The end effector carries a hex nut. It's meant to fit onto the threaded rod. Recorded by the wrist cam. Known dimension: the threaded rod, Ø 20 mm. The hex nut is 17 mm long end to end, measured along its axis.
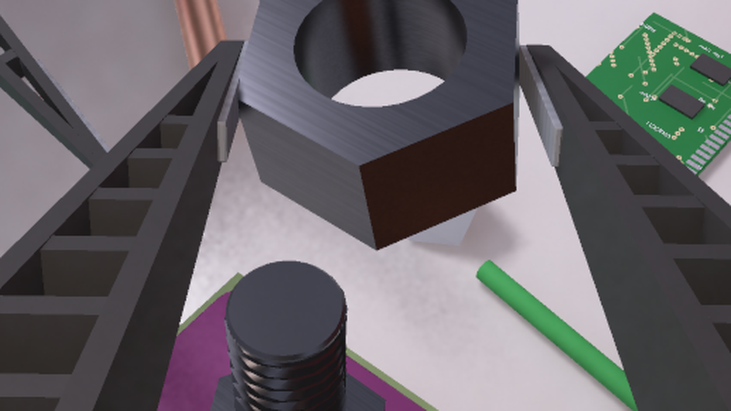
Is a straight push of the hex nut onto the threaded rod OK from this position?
No. Tilt the hex nut's rear end 8 degrees right and 7 degrees to the far side, pivoting on its leading end. Move the hex nut 15.7 mm left and 4.8 mm to the far side. Then slide it straight on.
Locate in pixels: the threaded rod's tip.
(285, 306)
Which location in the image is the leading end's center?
(394, 129)
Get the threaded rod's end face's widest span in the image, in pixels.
113
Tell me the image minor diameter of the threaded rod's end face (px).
93
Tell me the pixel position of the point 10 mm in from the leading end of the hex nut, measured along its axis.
(386, 78)
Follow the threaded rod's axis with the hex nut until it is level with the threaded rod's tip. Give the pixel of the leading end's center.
(385, 330)
